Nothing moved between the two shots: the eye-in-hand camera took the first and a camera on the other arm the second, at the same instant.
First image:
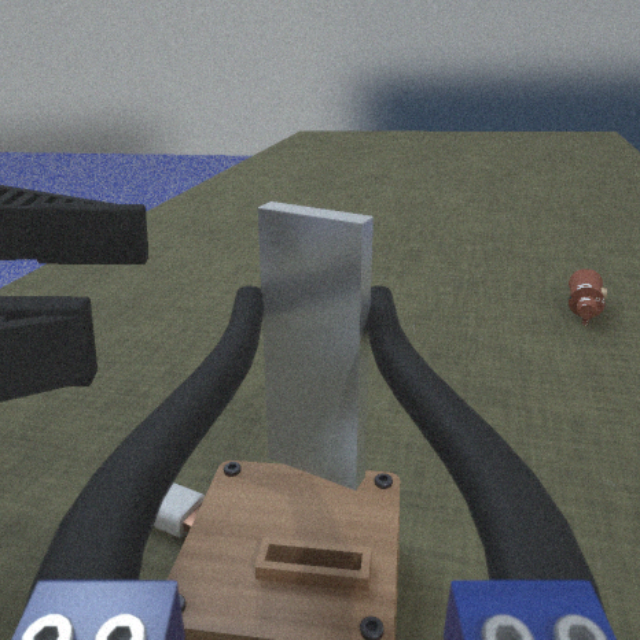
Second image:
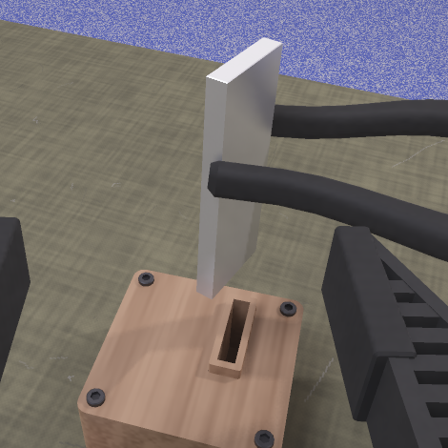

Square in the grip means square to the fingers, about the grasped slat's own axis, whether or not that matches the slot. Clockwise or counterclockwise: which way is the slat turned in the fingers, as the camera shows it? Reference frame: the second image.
clockwise
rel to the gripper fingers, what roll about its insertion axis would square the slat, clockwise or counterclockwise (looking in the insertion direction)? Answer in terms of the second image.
counterclockwise
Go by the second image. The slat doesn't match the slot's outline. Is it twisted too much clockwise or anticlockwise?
clockwise
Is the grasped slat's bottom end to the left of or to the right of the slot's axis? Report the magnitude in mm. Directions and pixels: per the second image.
4.1 mm left
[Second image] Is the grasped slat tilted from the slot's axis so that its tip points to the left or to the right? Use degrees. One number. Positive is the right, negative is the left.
0
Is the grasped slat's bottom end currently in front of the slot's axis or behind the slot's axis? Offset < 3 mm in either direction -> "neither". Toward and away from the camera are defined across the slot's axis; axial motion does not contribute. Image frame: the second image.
neither
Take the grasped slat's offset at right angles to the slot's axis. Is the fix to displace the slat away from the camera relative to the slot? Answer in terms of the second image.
No
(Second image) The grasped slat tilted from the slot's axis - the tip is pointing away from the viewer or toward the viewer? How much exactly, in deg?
2° toward
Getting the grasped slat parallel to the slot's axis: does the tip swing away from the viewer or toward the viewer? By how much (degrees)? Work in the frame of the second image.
2° away
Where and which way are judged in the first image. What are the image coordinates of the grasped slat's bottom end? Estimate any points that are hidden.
[315, 468]
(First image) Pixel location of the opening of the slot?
[313, 556]
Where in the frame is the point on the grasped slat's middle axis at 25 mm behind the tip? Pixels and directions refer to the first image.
[315, 389]
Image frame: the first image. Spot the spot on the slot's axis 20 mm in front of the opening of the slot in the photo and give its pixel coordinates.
[310, 500]
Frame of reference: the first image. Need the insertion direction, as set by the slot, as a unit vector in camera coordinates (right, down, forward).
[0.04, 0.93, 0.36]
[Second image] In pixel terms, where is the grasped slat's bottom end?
[227, 270]
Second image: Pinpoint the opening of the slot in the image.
[234, 329]
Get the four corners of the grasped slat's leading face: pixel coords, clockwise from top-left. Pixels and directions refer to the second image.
[240, 244], [255, 251], [211, 300], [196, 292]
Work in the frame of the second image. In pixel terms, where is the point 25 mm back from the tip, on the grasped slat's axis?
[232, 209]
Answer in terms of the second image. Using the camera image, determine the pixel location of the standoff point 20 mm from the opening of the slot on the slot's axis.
[238, 291]
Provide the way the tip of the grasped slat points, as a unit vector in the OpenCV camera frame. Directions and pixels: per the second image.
[-0.02, 0.76, 0.65]
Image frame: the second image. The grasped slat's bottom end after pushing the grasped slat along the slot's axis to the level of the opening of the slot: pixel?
[222, 324]
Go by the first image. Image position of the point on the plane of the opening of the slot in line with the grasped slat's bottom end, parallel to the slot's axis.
[319, 545]
